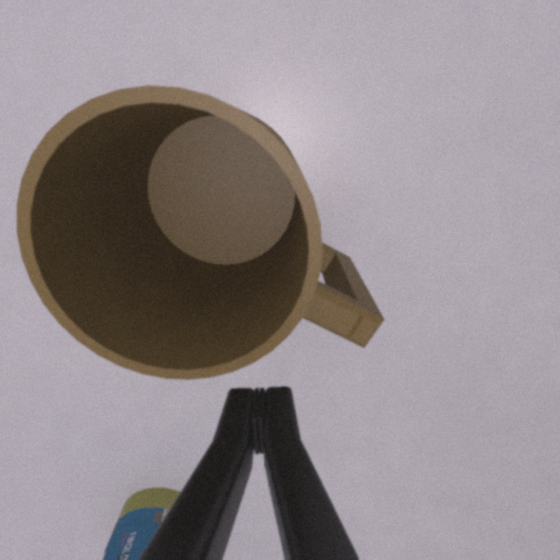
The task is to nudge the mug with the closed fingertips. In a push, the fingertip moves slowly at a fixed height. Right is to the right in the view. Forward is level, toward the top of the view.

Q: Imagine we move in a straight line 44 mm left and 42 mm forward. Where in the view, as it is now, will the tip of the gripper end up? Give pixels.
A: (117, 295)

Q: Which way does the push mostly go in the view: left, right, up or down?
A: left

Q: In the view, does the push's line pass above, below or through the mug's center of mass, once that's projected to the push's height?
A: Below it

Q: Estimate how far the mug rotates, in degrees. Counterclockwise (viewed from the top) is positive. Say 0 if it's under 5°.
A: -39
